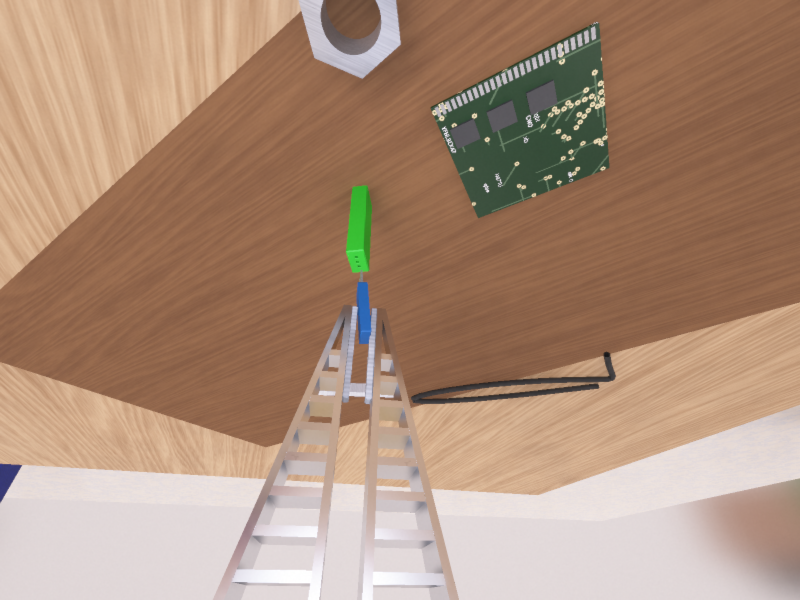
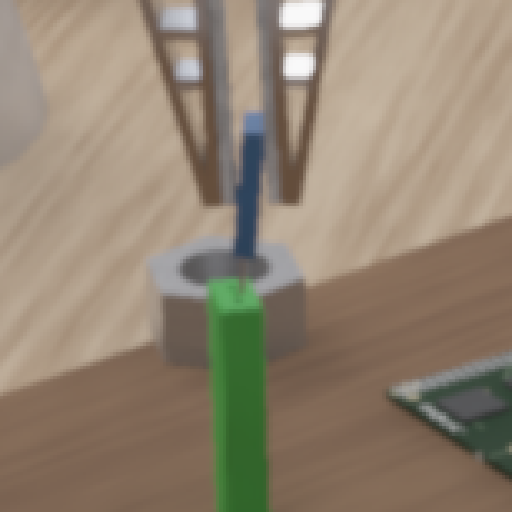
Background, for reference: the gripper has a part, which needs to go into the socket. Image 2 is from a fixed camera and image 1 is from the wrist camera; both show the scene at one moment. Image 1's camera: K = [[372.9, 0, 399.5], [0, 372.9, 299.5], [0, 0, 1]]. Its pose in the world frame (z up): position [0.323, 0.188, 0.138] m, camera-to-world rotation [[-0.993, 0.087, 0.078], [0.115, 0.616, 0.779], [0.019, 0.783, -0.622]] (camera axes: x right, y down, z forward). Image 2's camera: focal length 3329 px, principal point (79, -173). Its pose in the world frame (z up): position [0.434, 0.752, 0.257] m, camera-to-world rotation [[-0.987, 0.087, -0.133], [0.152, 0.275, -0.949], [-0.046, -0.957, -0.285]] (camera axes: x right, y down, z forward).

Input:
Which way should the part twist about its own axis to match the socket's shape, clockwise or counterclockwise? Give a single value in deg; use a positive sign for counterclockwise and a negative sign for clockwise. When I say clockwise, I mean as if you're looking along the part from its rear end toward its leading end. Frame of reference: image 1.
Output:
15
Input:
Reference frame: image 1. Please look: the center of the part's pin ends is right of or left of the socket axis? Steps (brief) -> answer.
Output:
Leading end at (360, 275), socket at (357, 262)
Gap along the axis ≈ 3.0 mm
Pushed straight in, it lands at (361, 269)
Its miss has a component of 3.8 px right
Scale that way ≈ 2.65 px/mm
Offset = 3.8 / 2.65 = 1.4 mm
Answer: right
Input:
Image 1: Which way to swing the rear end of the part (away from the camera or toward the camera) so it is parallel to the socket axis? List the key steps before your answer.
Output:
If it were straight, the part would be seen about 48° from end-on
It's seen about 50° from end-on
Its rear end leans 50 - 48 = 2° away from the camera, so its leading end points toward the camera
Answer: toward
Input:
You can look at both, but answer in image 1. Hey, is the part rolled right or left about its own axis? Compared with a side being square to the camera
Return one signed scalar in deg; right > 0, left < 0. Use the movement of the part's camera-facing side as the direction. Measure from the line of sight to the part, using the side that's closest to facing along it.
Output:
6
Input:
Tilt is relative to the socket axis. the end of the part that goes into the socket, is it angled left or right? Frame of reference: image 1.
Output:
left
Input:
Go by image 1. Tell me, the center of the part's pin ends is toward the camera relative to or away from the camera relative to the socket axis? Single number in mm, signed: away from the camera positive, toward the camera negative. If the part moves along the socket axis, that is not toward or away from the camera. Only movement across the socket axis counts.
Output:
3.7
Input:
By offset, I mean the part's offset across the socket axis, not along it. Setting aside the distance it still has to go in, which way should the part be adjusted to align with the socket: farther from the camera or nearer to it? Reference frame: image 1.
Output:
Nearer
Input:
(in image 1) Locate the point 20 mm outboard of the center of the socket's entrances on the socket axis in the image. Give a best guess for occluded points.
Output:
(354, 304)
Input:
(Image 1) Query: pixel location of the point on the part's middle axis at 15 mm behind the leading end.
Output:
(363, 307)
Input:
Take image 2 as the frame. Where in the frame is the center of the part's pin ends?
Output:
(242, 286)
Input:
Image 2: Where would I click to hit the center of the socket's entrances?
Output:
(235, 293)
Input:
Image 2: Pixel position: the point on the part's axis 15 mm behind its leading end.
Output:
(249, 197)
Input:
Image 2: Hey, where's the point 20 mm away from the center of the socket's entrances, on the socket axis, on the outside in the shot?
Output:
(230, 174)
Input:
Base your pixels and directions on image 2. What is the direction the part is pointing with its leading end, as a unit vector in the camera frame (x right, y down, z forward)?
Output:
[-0.05, 0.94, 0.33]
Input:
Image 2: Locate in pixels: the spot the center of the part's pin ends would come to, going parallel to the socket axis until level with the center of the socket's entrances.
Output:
(243, 304)
